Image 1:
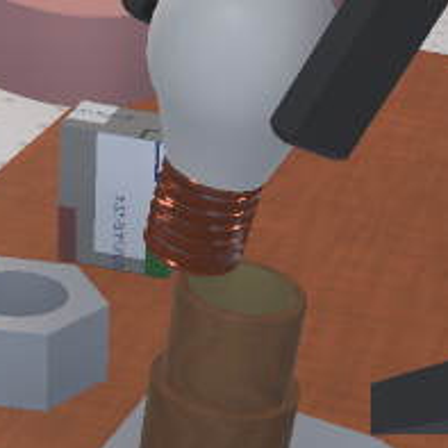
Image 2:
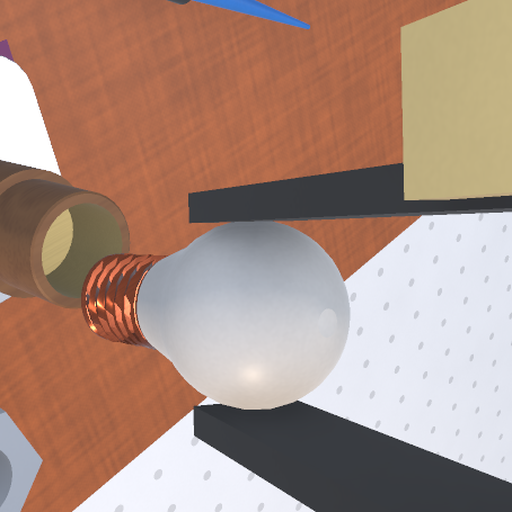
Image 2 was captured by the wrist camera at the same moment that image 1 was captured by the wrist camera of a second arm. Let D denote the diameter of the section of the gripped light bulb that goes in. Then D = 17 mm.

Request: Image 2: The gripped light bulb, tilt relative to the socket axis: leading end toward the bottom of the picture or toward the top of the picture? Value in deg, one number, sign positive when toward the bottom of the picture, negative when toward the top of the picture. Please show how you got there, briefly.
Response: Leading end at x=115, y=296
50 mm back along its center line: x=324, y=322
If it were straight, that would be at x=317, y=373
The difference has a component of 50.7 px toward the top of the picture
At about 6.83 px/mm, that's 50.7 / 6.83 = 7.4 mm
Its rear end leans asin(7.4 / 50) = 9° that way, so its leading end points toward the bottom of the picture
Final answer: 9

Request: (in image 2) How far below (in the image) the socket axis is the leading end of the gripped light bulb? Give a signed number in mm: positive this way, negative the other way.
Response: 6.1

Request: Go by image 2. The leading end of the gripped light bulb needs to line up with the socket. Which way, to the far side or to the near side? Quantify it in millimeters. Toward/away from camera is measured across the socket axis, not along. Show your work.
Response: Image 2: leading end at x=115, y=296, socket at x=83, y=250
Image 1: leading end at x=191, y=249, socket at x=242, y=287
Let g be the gap along the axis, d the offset away from image 2's camera, and s the offset downward in image 2
s ≈ 6.1 mm
In image 2 it looks 8.4 mm out along the axis: 0.59 g + 0.8 d - 0.02 s = 8.4
In image 1 it looks 4.6 mm out along the axis: 0.9 g - 0.23 d + 0.38 s = 4.6
Solving: g = 4.4 mm, d = 7.4 mm
Final answer: 7.4 mm to the near side
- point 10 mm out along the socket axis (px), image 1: x=252, y=233
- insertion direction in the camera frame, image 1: [-0.20, 0.79, 0.57]
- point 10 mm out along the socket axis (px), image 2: x=115, y=261
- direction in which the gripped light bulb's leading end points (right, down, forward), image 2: [-0.66, -0.03, 0.75]
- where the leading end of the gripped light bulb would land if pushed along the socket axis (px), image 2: x=101, y=291
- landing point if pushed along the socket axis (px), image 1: x=188, y=273

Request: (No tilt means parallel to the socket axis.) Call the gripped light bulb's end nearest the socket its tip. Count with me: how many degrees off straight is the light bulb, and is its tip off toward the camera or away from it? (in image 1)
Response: 6 degrees, away from the camera.

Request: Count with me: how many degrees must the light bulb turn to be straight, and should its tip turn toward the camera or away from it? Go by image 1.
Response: 6 degrees, toward the camera.
